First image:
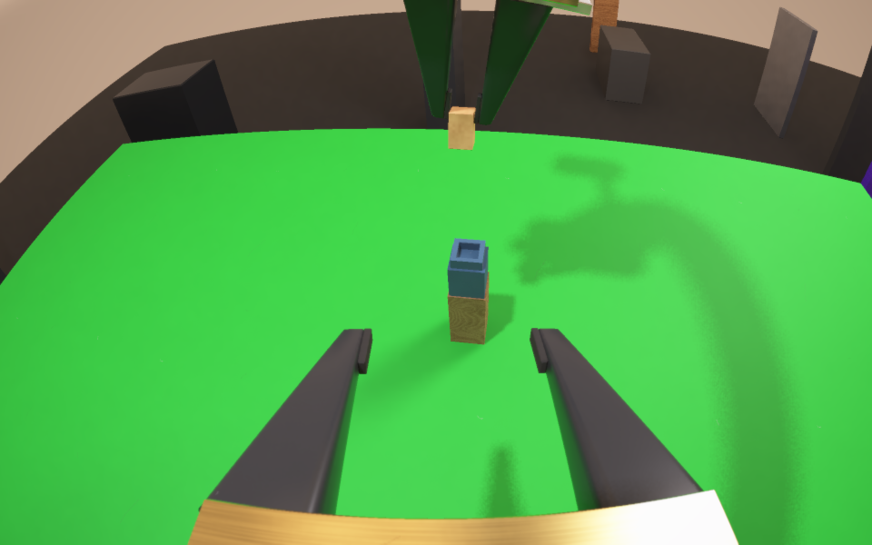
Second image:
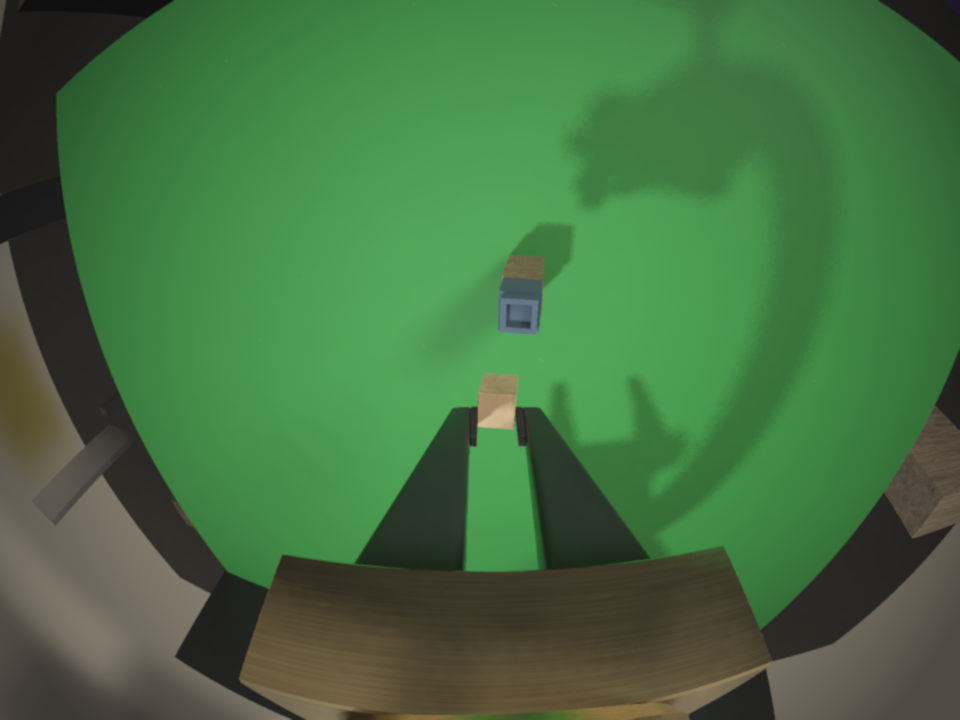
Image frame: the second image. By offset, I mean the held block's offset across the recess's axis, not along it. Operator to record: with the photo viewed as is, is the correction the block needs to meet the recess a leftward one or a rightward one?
Rightward

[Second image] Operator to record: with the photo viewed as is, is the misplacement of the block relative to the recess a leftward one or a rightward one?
Leftward

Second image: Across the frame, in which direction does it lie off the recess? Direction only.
left

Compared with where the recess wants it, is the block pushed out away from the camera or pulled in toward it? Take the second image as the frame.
Pulled in

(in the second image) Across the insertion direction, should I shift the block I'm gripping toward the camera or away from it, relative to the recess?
I should shift it away from the camera.

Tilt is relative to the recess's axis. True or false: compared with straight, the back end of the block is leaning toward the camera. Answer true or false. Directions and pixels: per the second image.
true

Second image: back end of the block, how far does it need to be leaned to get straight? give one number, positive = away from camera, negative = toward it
+11°

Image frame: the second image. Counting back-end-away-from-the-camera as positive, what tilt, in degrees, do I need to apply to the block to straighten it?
11 degrees
